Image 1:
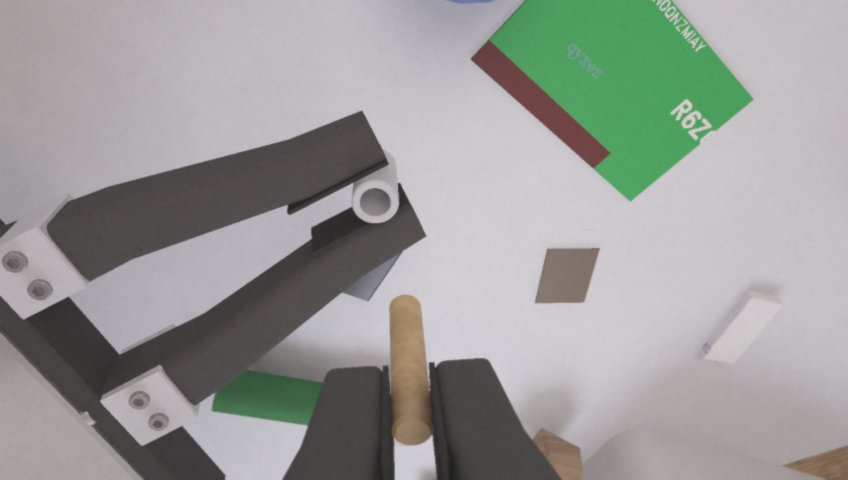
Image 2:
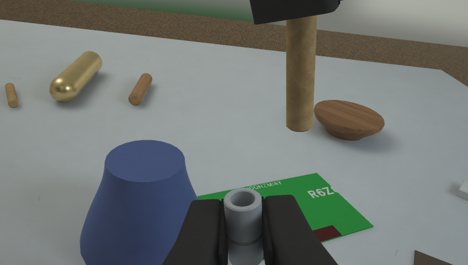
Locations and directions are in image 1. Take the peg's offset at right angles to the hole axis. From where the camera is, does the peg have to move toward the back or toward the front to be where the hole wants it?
front
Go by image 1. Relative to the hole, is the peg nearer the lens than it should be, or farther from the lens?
Farther
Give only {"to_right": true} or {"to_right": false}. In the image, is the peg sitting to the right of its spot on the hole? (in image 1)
{"to_right": true}
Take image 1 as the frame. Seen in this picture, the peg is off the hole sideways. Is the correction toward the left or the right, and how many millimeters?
Toward the left, 6 mm
